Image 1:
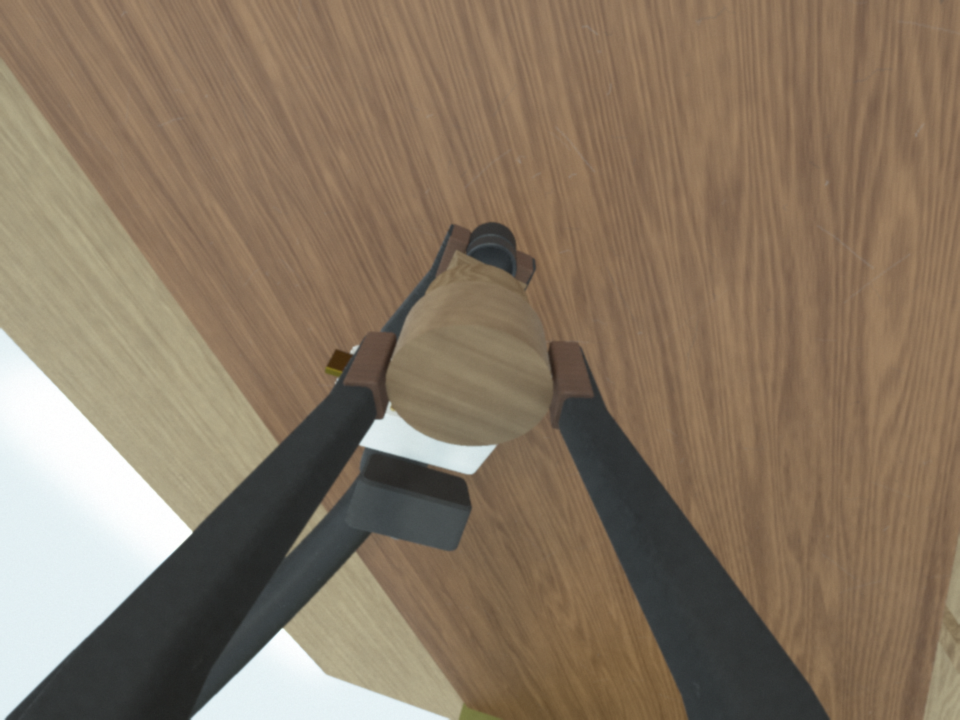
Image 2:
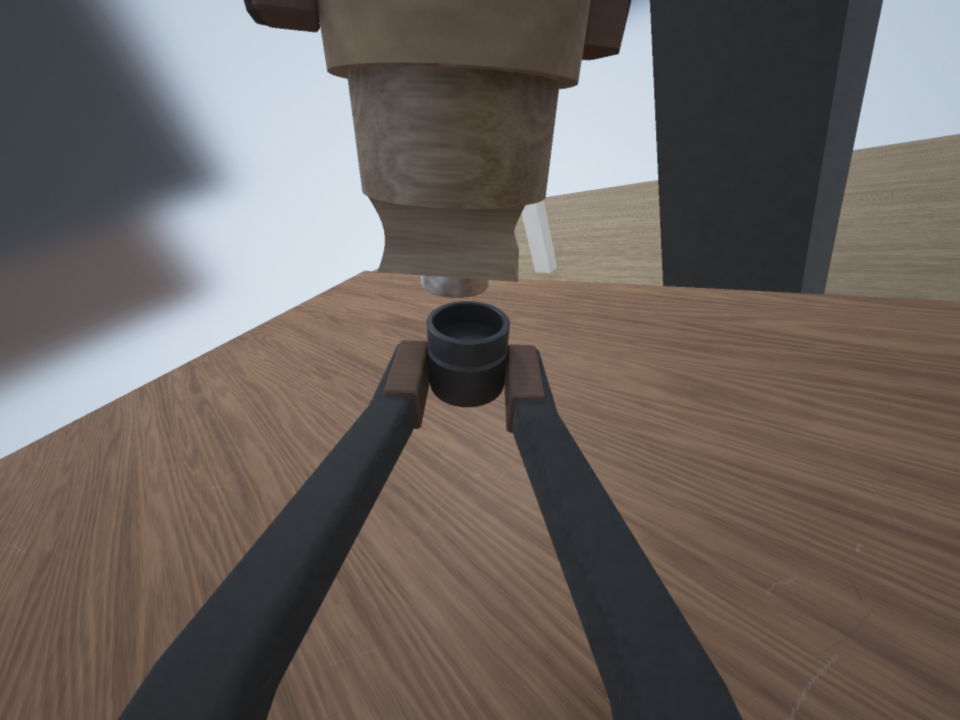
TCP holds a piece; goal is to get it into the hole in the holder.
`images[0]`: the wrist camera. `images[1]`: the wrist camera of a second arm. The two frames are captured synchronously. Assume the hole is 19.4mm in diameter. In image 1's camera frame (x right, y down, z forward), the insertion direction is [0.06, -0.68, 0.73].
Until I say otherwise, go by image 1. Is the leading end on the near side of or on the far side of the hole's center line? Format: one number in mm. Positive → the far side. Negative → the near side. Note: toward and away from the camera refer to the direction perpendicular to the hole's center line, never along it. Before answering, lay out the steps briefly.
Image 1: leading end at (478, 286), hole at (489, 269)
Image 2: leading end at (455, 285), hole at (468, 319)
Let g be the gap along the axis, d the offset away from image 1's camera, and s the offset to the right in image 1
s ≈ -4.0 mm
In image 1 it looks 7.1 mm out along the axis: 0.48 g + 0.88 d + 0.02 s = 7.1
In image 2 it looks 8.5 mm out along the axis: 0.86 g - 0.49 d + 0.13 s = 8.5
Solving: g = 11.5 mm, d = 1.9 mm
So: +1.9
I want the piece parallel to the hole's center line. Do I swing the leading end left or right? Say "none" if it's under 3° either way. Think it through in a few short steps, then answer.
Leading end at (478, 286)
50 mm back along its center line: (471, 364)
If it were straight, that would be at (468, 371)
The difference has a component of 3.0 px right
At about 3.27 px/mm, that's 3.0 / 3.27 = 0.9 mm
Its tail end leans asin(0.9 / 50) = 1° that way, so its leading end points left
So: none
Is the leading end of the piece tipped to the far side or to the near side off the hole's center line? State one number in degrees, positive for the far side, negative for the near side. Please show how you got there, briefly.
Leading end at (478, 286)
50 mm back along its center line: (471, 364)
If it were straight, that would be at (468, 371)
The difference has a component of 7.5 px to the near side
At about 2.35 px/mm, that's 7.5 / 2.35 = 3.2 mm
Its tail end leans asin(3.2 / 50) = 4° that way, so its leading end points to the far side
So: +4
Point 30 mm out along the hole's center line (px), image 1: (486, 309)
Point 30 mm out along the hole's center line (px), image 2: (470, 204)
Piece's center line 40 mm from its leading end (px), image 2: (455, 85)
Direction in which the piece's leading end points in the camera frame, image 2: [-0.04, 0.84, 0.54]
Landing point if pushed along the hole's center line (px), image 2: (455, 324)
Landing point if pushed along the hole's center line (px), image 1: (480, 272)
